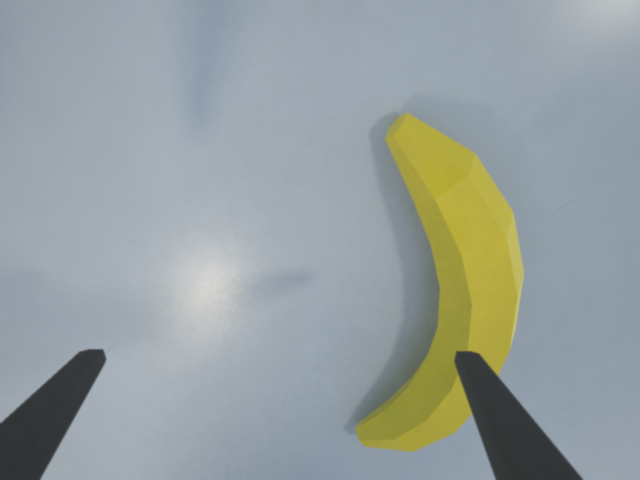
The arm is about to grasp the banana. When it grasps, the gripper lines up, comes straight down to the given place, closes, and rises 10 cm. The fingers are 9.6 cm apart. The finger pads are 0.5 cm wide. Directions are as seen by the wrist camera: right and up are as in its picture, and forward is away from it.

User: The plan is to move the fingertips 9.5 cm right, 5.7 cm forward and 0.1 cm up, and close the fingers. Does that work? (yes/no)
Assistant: yes

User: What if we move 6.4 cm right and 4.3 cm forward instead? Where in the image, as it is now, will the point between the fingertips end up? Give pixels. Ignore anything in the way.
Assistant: (462, 324)

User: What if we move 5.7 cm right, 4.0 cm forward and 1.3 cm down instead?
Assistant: (446, 360)

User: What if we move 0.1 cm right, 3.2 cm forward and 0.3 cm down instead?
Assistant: (290, 338)

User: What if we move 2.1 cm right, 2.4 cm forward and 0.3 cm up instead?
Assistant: (349, 327)

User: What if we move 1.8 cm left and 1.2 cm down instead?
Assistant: (214, 397)

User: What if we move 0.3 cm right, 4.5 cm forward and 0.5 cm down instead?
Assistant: (298, 335)

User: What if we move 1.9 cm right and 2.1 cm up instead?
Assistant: (351, 279)

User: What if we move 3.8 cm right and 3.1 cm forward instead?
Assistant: (399, 331)
